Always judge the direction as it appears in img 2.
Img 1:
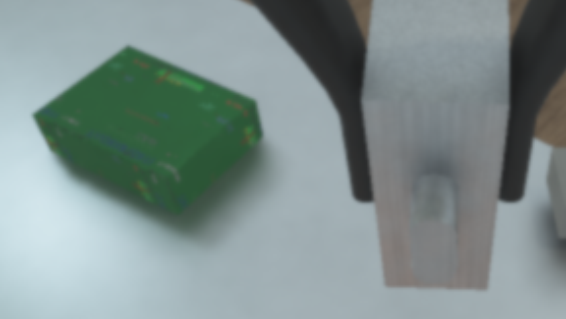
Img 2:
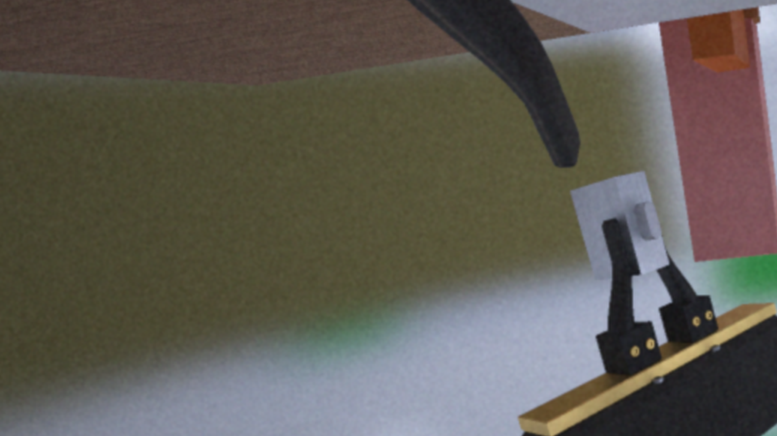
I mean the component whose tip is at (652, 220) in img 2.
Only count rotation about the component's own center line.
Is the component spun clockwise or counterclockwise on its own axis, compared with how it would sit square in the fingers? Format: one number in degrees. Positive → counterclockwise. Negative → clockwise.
0

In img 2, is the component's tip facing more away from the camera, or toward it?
Toward
